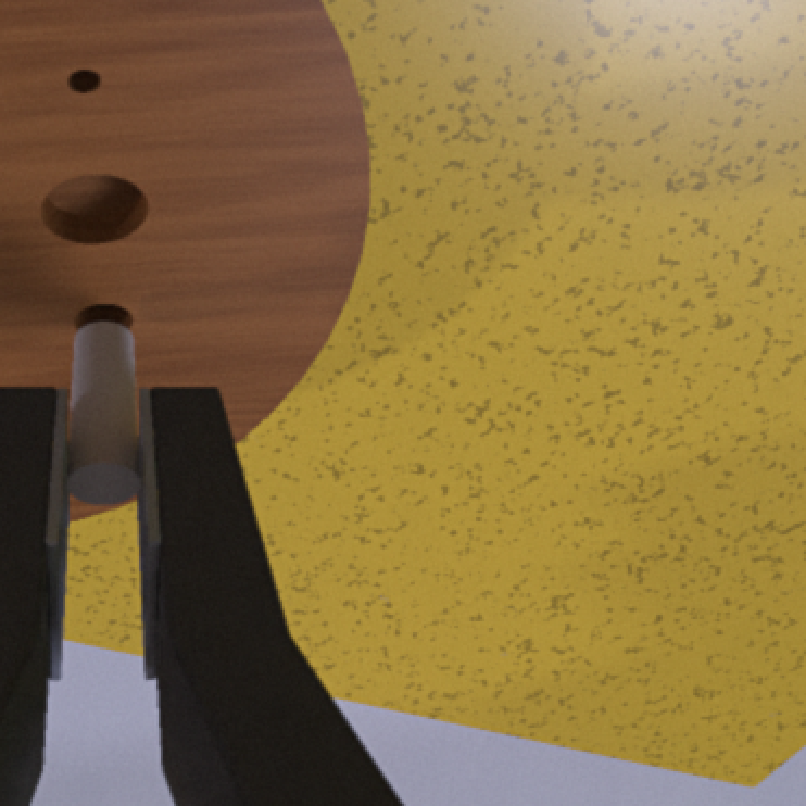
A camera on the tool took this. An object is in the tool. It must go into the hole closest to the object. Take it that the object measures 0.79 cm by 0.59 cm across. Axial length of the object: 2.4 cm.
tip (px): (103, 340)
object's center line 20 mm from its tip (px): (103, 453)
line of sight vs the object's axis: 37 deg
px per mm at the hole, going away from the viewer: 5.7
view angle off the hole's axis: 40 deg
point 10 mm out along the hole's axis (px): (105, 373)

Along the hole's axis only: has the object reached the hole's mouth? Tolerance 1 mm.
no
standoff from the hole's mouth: 4.8 mm
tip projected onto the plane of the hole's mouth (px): (103, 316)
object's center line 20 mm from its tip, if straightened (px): (107, 462)

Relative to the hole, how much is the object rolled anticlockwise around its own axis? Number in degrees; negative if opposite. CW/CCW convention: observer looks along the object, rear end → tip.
-4

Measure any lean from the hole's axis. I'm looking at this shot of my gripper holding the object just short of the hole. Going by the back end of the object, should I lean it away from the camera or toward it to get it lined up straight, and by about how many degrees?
Away from the camera, 4°

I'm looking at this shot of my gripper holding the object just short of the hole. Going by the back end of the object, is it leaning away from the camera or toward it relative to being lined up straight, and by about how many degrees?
Toward the camera, 4°

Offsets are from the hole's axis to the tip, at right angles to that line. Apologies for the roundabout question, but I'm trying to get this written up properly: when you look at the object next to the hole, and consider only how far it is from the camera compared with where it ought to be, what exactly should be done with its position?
Move it farther from the camera

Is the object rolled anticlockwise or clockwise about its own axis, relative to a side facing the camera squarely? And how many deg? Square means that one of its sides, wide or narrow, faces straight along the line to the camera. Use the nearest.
0 deg
